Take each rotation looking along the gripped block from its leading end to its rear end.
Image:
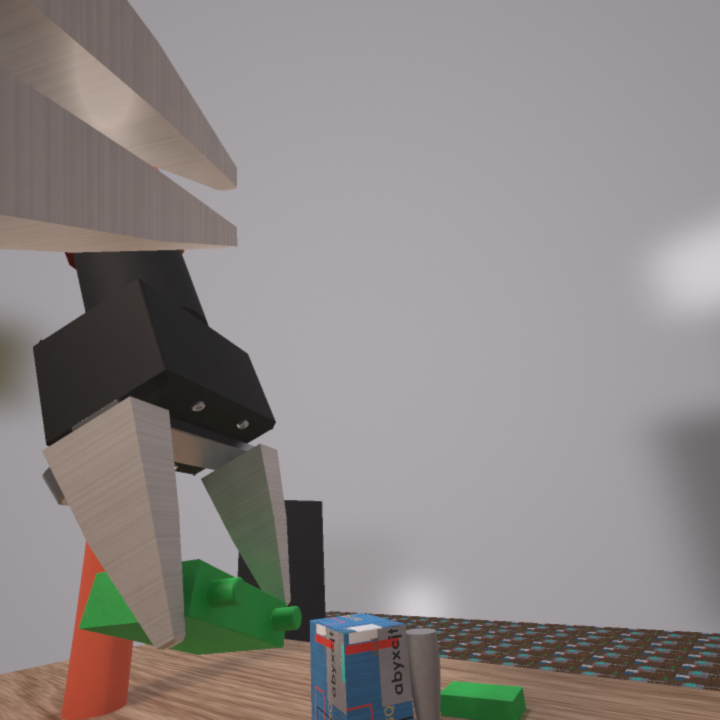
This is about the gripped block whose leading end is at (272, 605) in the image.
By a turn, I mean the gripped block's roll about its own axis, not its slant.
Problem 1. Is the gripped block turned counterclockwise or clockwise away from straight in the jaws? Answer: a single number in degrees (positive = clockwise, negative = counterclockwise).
18
